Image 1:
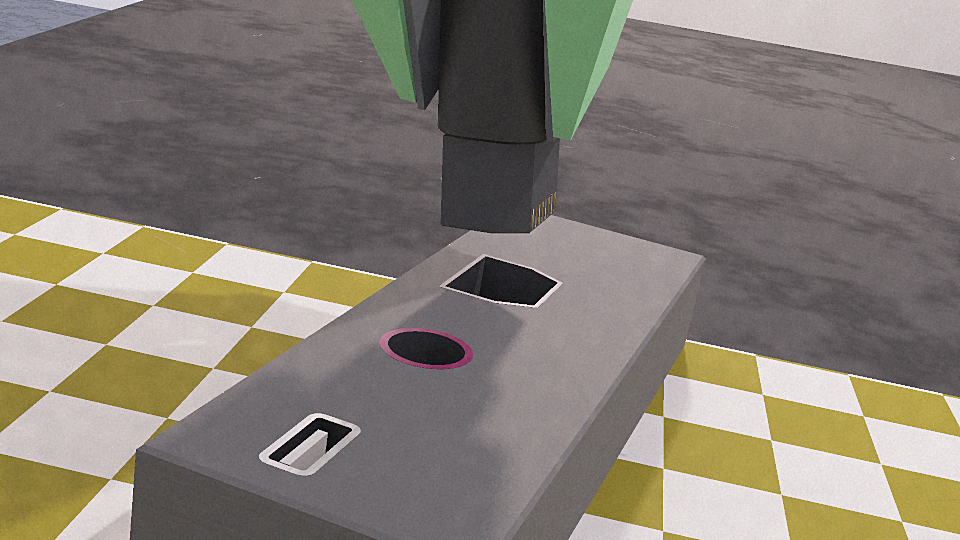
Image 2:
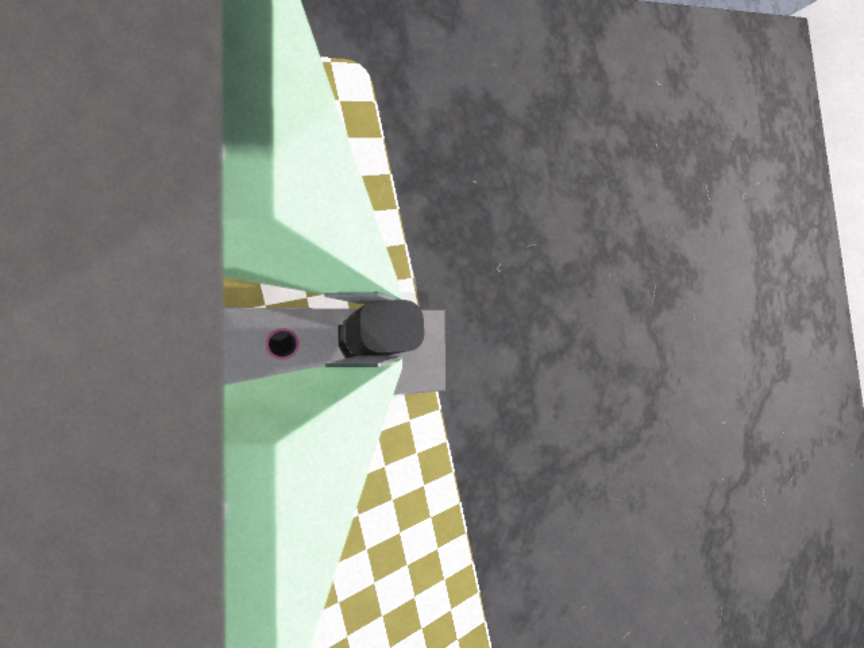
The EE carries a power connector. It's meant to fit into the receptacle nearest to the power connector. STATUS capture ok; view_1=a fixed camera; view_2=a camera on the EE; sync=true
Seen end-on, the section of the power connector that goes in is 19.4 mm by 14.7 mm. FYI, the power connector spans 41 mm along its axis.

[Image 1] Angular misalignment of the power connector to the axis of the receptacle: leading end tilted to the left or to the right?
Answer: right
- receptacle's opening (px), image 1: [505, 282]
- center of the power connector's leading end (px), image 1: [502, 216]
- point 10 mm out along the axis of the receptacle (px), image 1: [515, 228]
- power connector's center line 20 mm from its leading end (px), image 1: [507, 101]
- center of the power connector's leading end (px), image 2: [365, 337]
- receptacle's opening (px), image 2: [360, 341]
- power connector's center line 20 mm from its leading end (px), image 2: [377, 332]
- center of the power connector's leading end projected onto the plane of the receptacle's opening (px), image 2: [357, 336]
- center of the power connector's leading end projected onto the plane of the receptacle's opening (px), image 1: [490, 280]
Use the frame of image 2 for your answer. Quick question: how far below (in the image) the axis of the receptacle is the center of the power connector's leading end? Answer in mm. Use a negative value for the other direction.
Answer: -2.2
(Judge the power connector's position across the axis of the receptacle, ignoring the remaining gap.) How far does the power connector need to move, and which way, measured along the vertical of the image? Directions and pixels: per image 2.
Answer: 2.2 mm toward the bottom
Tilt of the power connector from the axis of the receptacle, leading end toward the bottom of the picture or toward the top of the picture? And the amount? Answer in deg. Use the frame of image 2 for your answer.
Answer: 7° down
